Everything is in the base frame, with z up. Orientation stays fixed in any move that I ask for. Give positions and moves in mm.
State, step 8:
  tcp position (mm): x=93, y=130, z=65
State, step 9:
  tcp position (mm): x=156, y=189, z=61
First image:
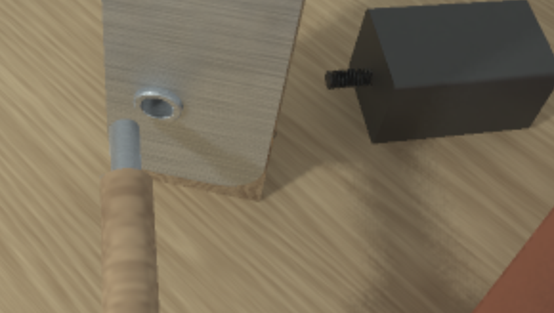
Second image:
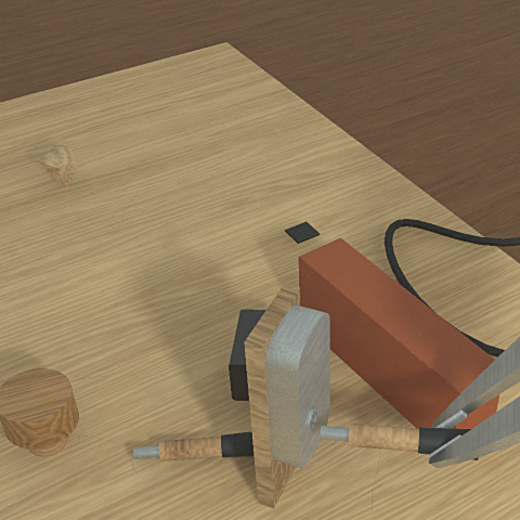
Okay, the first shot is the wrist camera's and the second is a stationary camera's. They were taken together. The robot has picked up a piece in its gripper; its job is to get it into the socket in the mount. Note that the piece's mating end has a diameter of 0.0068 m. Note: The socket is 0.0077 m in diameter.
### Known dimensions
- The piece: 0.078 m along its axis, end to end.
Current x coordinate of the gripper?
156

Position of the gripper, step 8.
x=93, y=130, z=65
